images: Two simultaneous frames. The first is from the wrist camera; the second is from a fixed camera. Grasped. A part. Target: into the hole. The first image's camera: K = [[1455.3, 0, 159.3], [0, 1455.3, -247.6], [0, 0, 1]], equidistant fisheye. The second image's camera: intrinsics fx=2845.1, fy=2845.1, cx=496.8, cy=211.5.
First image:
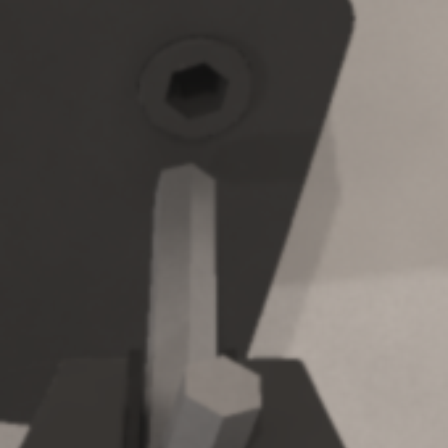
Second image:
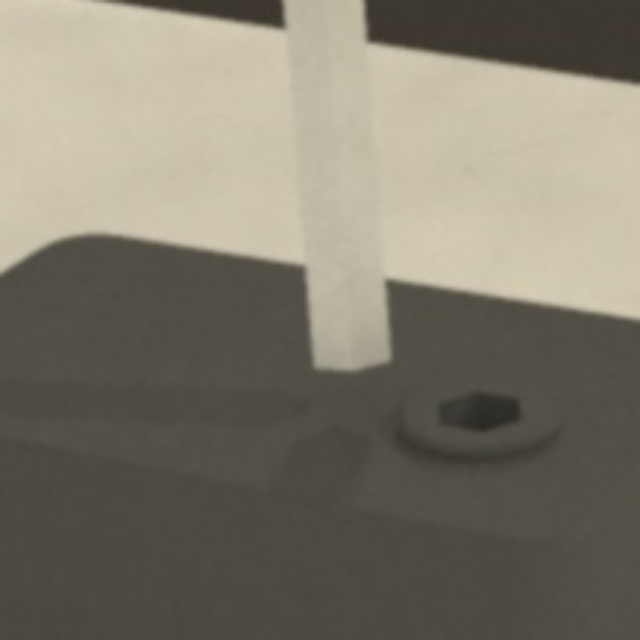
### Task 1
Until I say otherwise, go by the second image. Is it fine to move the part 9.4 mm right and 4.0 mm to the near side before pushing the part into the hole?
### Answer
No. Swing the part's back end 8 degrees to the near side, pivoting on its tip. Then make that move, and slide it straight in.
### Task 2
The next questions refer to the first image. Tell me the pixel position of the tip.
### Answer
[185, 185]
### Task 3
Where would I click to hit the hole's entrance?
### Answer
[196, 91]
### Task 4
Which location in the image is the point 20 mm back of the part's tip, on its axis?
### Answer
[182, 311]
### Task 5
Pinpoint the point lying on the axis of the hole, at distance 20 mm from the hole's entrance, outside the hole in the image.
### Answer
[223, 198]
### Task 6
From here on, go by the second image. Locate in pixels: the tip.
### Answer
[352, 363]
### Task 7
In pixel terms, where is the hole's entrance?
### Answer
[479, 411]
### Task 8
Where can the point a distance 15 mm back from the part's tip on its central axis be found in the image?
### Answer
[336, 168]
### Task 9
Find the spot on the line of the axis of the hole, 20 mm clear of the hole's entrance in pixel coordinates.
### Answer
[471, 159]
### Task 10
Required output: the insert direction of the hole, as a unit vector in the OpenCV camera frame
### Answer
[0.03, 0.93, 0.37]
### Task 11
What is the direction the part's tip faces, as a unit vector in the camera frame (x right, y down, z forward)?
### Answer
[0.06, 0.97, 0.23]
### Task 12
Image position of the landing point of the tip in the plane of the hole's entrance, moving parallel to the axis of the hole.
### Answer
[353, 394]
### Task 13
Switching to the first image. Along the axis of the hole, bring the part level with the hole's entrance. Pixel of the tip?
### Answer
[182, 171]
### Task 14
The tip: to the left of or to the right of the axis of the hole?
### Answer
Left
